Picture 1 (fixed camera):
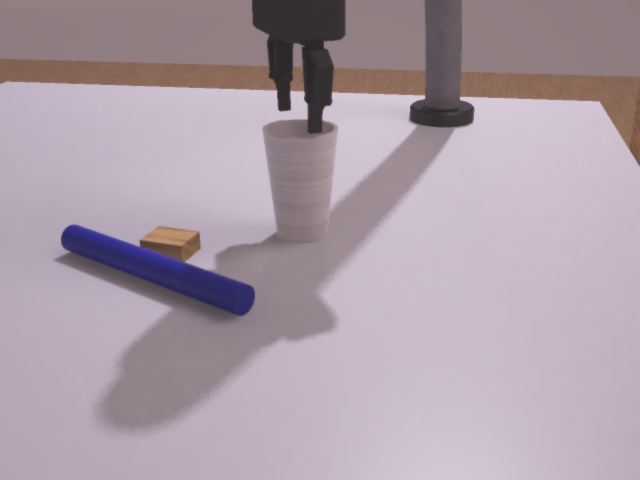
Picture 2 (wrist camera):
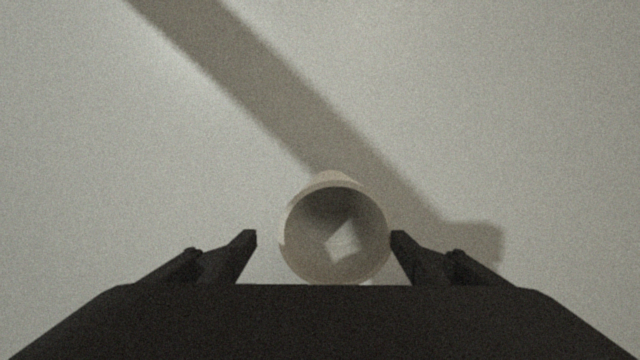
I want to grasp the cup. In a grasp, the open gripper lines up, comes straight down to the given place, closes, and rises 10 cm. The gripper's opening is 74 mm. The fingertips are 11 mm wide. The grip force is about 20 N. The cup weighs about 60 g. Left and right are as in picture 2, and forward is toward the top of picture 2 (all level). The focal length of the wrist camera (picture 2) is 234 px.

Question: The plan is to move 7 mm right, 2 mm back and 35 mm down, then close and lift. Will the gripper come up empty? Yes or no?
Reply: No
